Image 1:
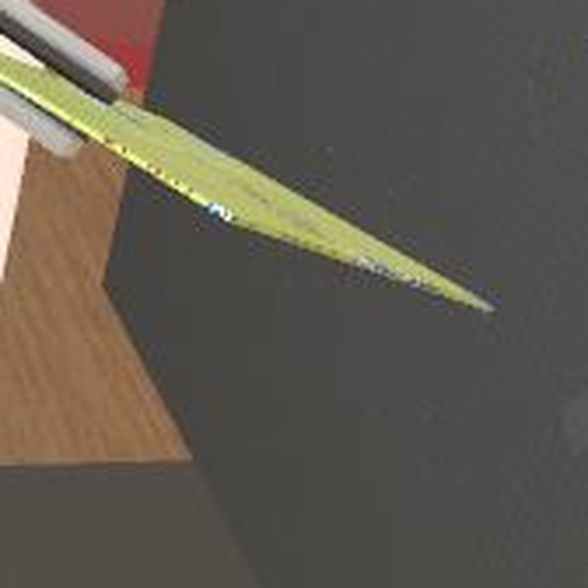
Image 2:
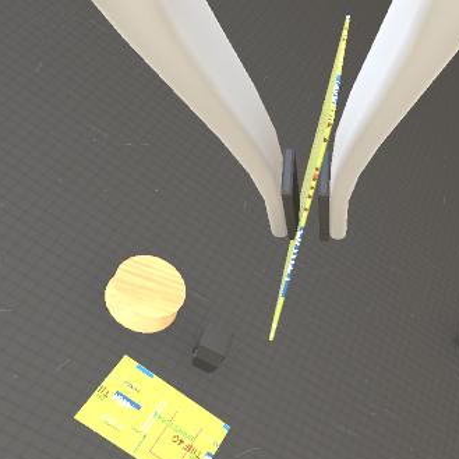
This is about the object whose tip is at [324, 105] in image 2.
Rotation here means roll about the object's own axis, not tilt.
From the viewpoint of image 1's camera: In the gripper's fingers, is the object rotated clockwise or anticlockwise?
anticlockwise
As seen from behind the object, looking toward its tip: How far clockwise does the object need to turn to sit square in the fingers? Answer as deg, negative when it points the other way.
-14
